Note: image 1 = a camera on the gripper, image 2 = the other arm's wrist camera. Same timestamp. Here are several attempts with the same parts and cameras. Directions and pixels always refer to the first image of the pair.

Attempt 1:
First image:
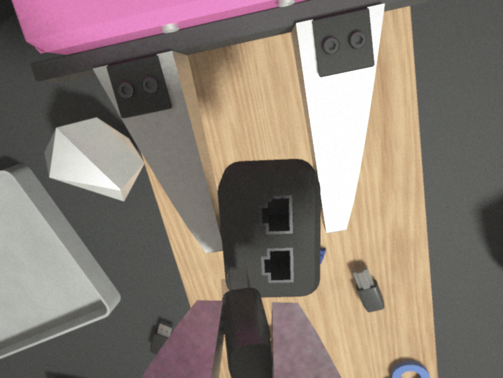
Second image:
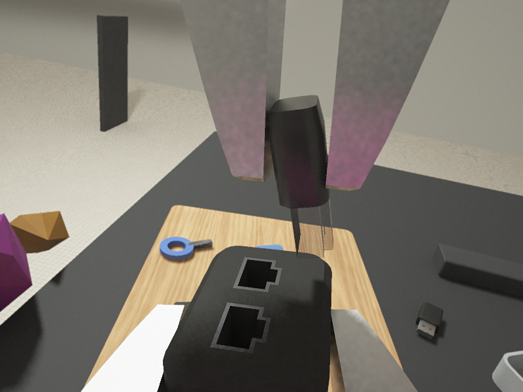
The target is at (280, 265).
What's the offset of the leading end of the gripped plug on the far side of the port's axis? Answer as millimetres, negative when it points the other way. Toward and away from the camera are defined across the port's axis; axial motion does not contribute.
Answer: 0.5
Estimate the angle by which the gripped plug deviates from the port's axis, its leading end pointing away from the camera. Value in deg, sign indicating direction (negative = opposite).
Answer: 1
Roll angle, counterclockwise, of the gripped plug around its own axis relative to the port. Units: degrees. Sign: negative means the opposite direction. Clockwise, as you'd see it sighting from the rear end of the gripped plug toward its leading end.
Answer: 1
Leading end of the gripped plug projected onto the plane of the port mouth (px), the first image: (239, 265)
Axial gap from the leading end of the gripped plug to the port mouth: 11.3 mm

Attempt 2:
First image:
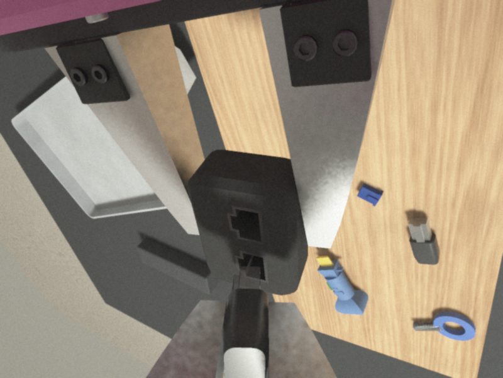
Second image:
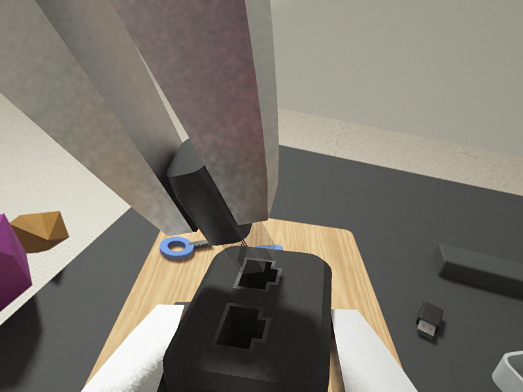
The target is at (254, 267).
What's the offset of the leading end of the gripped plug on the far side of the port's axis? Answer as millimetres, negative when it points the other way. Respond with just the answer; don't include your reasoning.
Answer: 1.5
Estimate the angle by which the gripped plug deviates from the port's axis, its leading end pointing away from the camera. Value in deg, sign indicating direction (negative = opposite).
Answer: 24
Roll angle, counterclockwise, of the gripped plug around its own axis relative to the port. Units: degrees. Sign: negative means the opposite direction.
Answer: -2
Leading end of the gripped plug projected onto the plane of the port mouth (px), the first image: (255, 270)
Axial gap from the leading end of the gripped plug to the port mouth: 4.8 mm
